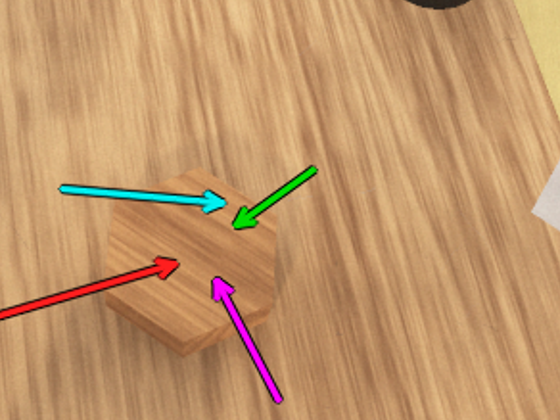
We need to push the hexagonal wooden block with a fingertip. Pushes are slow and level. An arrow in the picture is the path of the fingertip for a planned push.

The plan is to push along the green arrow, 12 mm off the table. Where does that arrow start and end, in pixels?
From [313, 169] to [236, 225]

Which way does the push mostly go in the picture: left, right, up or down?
left

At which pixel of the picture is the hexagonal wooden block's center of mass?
[191, 261]

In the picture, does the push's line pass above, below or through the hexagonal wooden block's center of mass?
Through it

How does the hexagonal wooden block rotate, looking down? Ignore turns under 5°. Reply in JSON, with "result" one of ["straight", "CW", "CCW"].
{"result": "straight"}
